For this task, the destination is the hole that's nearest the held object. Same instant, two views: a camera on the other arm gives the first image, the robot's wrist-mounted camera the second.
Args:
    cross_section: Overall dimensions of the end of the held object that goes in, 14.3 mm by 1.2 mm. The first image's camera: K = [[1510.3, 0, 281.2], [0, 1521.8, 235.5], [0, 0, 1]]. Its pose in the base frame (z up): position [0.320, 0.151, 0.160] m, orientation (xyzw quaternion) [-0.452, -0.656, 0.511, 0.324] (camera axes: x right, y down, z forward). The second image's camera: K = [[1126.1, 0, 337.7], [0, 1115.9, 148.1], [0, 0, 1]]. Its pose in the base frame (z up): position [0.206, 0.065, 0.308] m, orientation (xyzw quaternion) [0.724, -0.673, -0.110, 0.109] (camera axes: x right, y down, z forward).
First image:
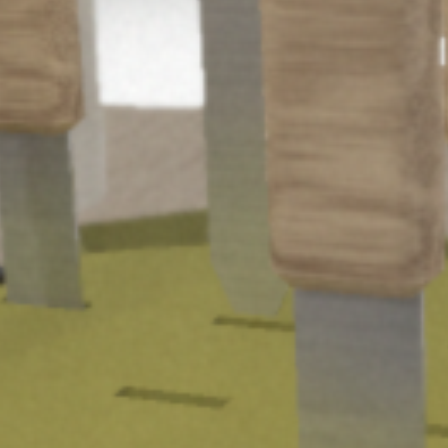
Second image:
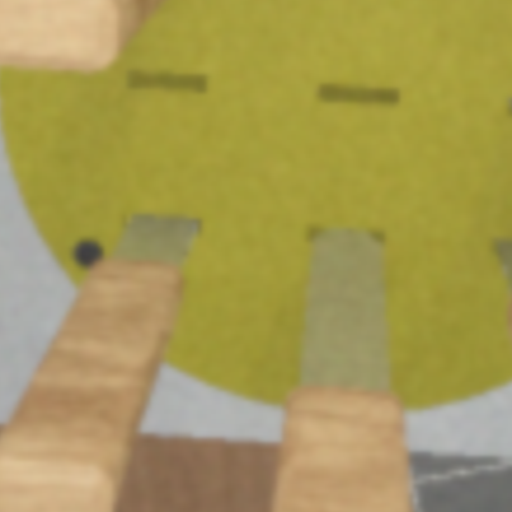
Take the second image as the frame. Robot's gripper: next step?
Shift the held object 2.5 mm further from the camera. Then guide it straight in.
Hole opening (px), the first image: (262, 324)
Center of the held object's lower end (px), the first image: (255, 313)
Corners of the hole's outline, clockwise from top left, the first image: (209, 323), (219, 316), (315, 325), (307, 333)
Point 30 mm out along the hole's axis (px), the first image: (254, 137)
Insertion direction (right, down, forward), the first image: [0.04, 0.96, 0.27]
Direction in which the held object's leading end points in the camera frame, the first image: [0.03, 0.96, 0.27]
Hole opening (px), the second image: (346, 236)
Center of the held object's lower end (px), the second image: (347, 230)
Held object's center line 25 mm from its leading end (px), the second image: (346, 278)
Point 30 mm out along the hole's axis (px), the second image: (346, 295)
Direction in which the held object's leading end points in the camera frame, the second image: [0.01, -0.30, 0.95]
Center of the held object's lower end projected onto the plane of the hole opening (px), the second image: (347, 226)
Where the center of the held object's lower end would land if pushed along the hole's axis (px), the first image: (256, 329)
